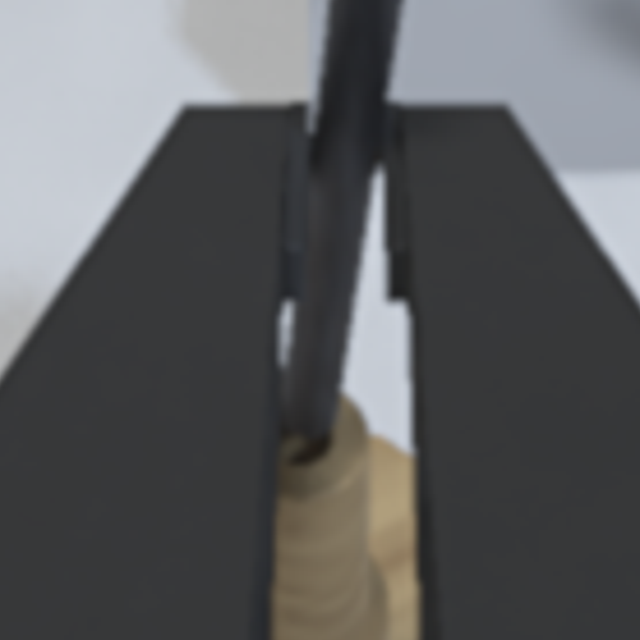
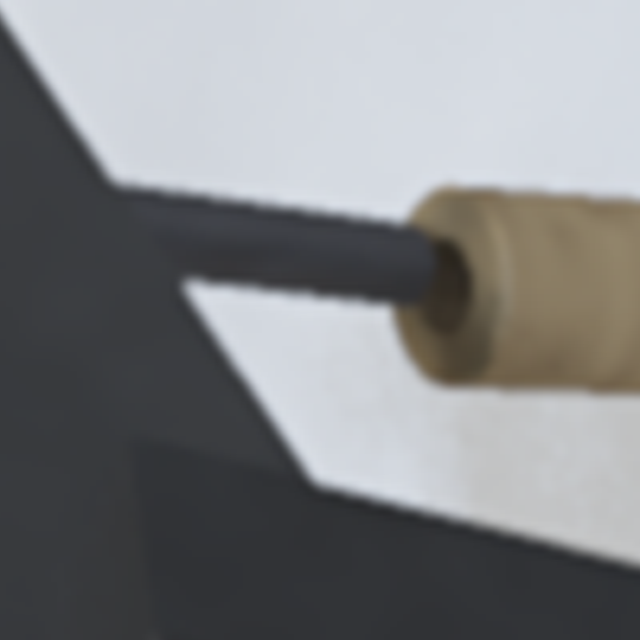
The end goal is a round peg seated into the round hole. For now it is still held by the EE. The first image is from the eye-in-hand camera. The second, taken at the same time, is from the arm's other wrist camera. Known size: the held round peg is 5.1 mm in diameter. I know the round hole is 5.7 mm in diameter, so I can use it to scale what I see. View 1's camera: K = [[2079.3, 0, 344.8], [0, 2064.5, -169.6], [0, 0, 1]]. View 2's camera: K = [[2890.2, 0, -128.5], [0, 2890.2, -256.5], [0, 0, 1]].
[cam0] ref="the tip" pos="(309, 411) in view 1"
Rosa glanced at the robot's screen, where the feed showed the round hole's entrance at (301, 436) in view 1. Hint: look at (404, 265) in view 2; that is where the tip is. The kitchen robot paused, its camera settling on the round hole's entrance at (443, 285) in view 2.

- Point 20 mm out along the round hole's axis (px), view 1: (297, 298)
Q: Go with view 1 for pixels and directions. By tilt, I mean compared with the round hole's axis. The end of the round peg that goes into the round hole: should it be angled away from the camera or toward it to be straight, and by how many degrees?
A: Toward the camera, 1.7°
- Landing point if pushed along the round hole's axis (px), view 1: (309, 427)
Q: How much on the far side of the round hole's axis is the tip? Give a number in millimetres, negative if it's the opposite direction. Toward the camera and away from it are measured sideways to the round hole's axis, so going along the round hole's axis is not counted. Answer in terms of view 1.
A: +0.8
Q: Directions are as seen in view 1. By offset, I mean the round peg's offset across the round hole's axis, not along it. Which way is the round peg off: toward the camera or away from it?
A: Away from the camera, 0.8 mm.
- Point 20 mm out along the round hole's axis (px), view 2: (146, 269)
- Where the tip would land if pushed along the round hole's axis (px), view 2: (440, 267)
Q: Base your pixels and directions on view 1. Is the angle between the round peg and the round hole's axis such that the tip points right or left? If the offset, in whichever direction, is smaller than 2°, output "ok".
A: Left
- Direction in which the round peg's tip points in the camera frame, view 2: [0.87, 0.18, 0.46]
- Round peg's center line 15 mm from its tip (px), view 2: (194, 238)
